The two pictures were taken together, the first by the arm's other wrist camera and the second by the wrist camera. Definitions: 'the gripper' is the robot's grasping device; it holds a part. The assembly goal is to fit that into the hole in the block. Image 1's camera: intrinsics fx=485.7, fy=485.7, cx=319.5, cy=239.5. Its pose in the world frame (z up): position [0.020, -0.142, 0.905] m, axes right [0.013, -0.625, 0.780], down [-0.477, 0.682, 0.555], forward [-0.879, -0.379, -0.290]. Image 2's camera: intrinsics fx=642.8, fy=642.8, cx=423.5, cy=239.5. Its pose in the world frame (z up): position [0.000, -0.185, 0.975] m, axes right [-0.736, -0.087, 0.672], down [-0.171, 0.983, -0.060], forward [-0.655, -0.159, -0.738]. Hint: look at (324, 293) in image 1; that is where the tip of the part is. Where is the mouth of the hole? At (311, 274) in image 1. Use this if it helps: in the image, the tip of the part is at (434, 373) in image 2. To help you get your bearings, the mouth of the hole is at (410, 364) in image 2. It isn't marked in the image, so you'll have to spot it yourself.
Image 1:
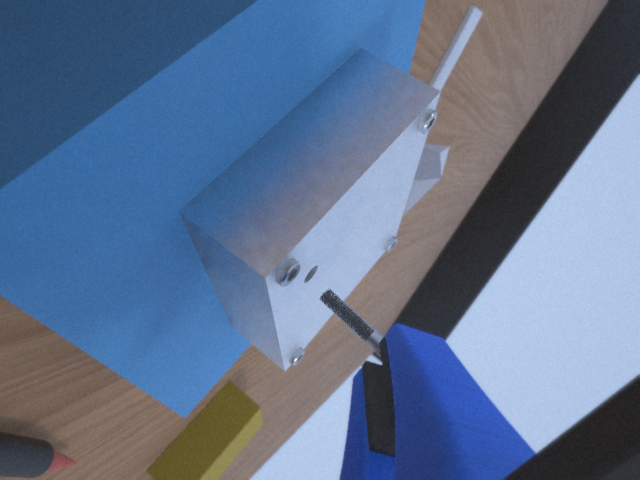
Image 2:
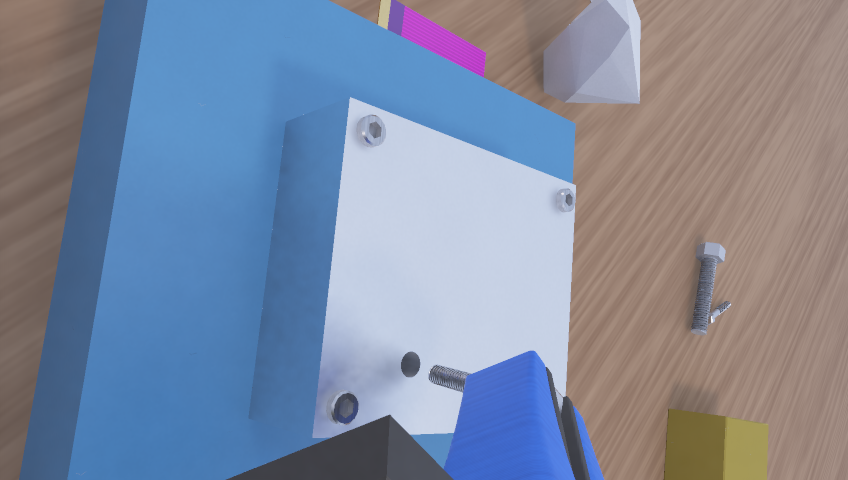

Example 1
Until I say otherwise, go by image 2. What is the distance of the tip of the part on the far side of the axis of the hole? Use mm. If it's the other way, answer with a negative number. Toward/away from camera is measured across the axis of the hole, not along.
2.0
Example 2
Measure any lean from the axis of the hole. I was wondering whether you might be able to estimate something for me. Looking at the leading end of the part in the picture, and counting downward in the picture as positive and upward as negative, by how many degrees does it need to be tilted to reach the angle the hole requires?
+6°
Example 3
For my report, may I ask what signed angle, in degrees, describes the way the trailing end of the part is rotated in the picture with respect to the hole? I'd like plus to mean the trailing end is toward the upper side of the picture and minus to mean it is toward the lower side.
-6°
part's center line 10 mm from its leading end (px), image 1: (354, 321)
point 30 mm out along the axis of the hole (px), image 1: (412, 349)
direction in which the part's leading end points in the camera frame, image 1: [-0.71, -0.63, 0.32]
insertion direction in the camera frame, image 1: [-0.78, -0.55, 0.29]
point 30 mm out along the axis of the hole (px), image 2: (525, 378)
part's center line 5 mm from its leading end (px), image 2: (452, 378)
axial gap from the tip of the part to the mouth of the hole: 5.4 mm
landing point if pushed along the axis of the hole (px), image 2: (417, 371)
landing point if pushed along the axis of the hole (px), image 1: (307, 281)
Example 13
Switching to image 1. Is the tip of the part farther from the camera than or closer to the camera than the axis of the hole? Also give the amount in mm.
1.4 mm farther
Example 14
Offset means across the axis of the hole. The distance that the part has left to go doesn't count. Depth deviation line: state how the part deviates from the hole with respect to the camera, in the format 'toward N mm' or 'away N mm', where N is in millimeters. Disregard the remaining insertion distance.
away 1.4 mm
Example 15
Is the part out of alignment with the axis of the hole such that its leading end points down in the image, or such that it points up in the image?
up
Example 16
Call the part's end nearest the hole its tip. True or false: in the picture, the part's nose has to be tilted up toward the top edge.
False
